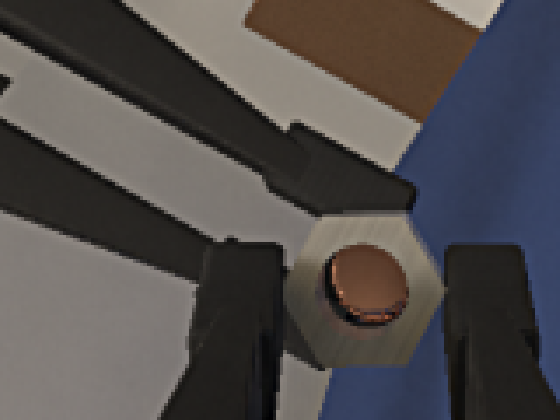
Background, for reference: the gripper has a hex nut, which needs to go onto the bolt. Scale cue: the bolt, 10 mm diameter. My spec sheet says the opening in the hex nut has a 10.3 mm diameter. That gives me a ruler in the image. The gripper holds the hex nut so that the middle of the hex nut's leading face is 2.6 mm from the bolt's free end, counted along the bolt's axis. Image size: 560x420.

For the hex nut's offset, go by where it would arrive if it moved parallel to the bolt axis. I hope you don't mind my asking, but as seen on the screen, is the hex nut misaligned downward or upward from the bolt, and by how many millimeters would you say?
Downward, 2 mm
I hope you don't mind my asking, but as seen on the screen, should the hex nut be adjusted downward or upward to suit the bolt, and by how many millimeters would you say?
Upward, 2 mm
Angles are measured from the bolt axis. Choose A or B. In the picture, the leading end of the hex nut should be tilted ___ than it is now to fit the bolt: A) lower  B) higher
A
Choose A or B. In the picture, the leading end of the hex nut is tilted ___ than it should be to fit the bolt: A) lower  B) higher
B
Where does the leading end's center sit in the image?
[368, 282]
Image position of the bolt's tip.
[374, 270]
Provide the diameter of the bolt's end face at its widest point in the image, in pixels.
83
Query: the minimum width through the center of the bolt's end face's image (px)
81
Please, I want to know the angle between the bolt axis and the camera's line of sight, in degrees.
4
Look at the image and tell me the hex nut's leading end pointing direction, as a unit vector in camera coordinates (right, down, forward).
[0.07, 0.12, 0.99]
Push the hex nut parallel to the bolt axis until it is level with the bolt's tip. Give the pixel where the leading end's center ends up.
[368, 284]
